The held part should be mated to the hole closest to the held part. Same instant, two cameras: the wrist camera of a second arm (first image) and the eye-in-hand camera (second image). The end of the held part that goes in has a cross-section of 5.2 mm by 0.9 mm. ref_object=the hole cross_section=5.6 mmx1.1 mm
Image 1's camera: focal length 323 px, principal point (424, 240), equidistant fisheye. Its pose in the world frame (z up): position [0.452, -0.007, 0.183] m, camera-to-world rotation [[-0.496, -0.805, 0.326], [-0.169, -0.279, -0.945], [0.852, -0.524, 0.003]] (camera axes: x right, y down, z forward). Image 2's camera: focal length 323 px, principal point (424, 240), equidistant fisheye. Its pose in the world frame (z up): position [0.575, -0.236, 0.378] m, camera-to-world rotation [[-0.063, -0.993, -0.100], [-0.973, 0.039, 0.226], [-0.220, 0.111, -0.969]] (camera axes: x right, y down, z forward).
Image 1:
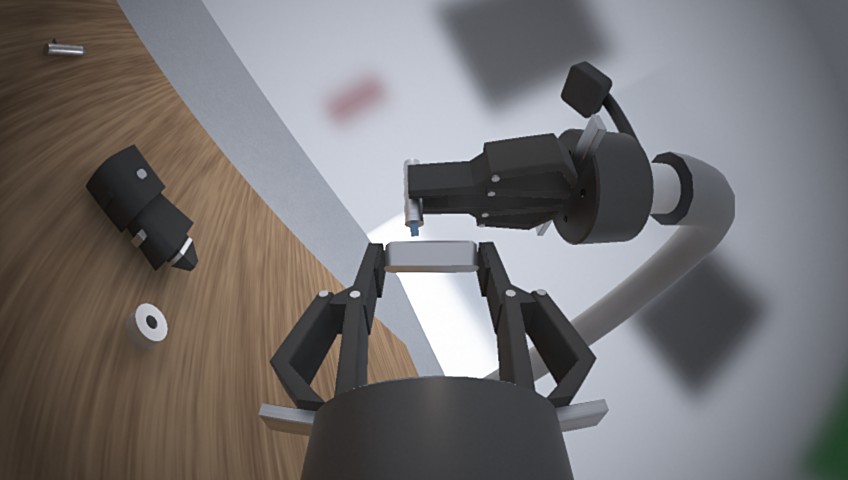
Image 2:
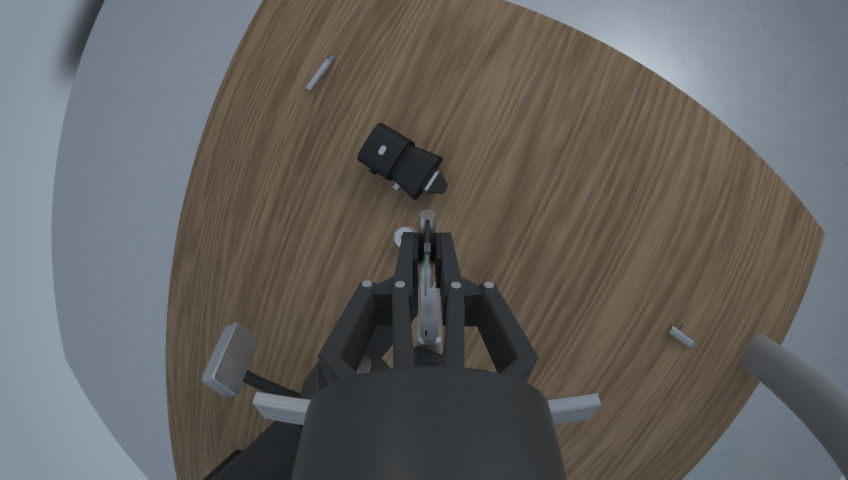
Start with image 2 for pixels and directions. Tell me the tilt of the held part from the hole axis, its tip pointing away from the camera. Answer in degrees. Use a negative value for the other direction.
-2

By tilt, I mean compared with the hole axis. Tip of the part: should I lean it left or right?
Right.

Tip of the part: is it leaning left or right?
Left.

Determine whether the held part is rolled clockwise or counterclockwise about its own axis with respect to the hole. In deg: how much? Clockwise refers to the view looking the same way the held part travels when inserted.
Can't tell exactly from this view: somewhere between 8 deg clockwise and 22 deg counterclockwise. I'd look again from closer, or from another side.

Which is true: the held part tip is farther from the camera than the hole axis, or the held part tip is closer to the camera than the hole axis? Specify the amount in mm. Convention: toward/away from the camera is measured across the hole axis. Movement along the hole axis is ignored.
closer, 4.0 mm

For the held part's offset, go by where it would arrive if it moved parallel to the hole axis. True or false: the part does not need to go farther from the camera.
False
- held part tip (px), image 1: (414, 236)
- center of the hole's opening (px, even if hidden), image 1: (407, 242)
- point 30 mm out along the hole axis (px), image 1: (408, 198)
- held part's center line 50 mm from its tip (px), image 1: (412, 171)
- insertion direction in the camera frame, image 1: [0.00, 0.92, -0.39]
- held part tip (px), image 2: (425, 292)
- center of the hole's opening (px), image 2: (425, 293)
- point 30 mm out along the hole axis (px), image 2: (422, 258)
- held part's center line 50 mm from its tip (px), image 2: (427, 226)
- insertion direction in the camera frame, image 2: [0.06, 0.81, 0.58]
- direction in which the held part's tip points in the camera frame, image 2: [-0.01, 0.84, 0.54]
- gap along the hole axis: 4.2 mm
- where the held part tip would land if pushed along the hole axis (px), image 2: (426, 297)
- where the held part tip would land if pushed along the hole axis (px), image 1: (414, 242)

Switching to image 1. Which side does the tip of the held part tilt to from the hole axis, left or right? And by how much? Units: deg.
right, 2 deg

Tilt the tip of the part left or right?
Left
